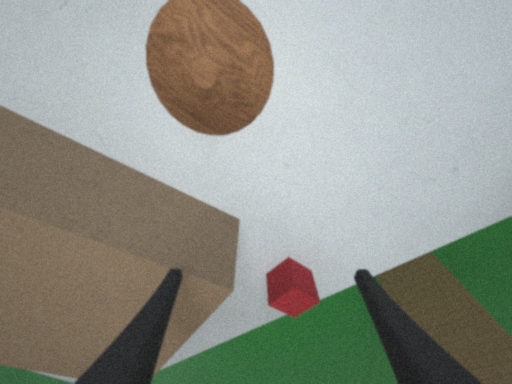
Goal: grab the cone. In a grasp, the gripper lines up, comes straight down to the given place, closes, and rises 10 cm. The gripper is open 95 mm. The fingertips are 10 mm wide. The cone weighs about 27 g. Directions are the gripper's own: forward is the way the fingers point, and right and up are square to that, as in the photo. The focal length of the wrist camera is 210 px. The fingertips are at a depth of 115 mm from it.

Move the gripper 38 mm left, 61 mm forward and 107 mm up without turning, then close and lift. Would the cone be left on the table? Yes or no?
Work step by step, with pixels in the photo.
Open fingertips: [108, 39] and [289, 43]
Their height above the table: 15 mm
Way in: clear.
The fingers overlap it by 5 mm from their tips.
They meet a corner or a slope.
That's too steep for friction to hold.
Answer: Yes

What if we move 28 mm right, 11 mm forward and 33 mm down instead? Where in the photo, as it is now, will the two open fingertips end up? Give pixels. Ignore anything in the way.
[236, 291] and [376, 291]

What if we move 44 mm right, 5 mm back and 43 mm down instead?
[260, 324] and [408, 324]

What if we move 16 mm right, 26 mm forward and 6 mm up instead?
[217, 232] and [366, 233]

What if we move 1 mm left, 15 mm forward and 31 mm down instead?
[194, 284] and [333, 284]
